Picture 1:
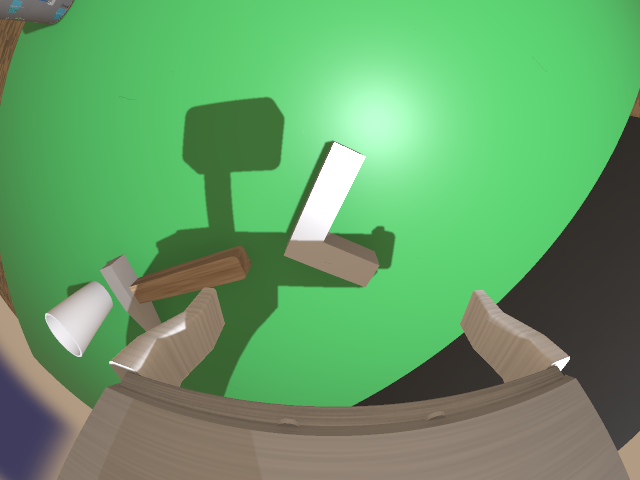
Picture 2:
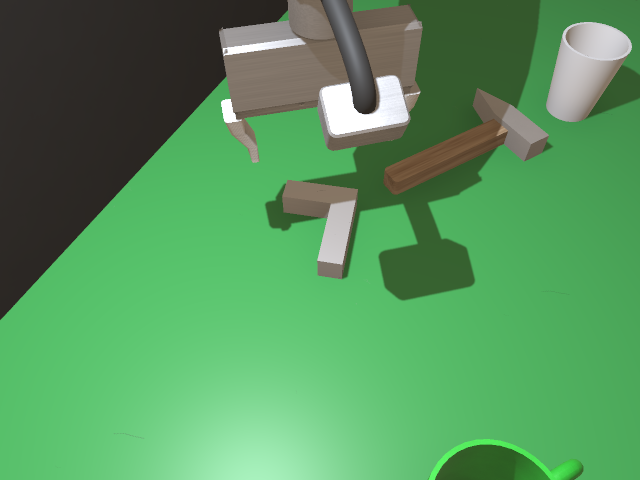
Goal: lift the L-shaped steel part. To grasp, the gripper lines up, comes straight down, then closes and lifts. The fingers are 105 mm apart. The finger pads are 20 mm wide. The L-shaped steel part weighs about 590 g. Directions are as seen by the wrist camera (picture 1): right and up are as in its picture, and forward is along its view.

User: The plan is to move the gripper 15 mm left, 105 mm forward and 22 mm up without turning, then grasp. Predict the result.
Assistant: It's held firmly, and lifts cleanly.
